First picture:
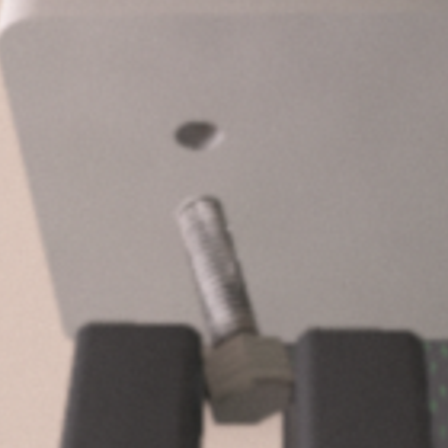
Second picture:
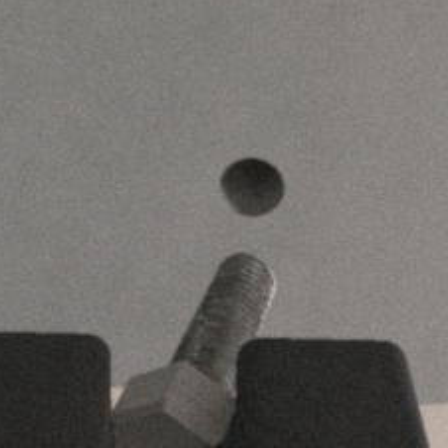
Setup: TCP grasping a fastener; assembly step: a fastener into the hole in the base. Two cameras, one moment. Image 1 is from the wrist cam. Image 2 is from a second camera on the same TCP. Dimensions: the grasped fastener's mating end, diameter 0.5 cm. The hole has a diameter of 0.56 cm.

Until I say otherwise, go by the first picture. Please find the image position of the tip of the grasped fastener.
[199, 209]

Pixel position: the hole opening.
[198, 135]

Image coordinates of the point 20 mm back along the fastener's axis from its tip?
[247, 380]

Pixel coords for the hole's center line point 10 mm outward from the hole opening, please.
[197, 209]

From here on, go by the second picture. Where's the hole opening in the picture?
[251, 187]

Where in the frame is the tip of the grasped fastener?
[247, 278]

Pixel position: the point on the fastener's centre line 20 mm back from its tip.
[174, 436]

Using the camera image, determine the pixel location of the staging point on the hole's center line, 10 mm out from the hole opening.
[250, 244]

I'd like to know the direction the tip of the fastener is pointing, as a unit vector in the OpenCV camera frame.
[0.33, -0.29, 0.90]

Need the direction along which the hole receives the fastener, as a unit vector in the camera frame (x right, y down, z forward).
[0.10, -0.26, 0.96]

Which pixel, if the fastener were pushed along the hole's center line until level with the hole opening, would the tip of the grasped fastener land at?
[248, 210]

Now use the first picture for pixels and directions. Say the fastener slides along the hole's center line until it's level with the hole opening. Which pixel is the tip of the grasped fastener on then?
[199, 123]

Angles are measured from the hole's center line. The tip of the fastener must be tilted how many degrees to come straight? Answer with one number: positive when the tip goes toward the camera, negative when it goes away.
+3°

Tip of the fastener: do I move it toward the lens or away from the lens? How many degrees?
Toward the lens, 3°

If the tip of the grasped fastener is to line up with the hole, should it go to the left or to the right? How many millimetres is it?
left, 0.2 mm

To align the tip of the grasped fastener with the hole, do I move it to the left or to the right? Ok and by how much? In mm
left, 0.2 mm

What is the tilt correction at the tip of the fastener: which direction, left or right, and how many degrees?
Right, 13°

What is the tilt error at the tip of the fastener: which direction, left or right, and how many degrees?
Left, 13°

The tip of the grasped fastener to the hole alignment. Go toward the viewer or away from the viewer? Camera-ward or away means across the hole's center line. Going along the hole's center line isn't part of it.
away
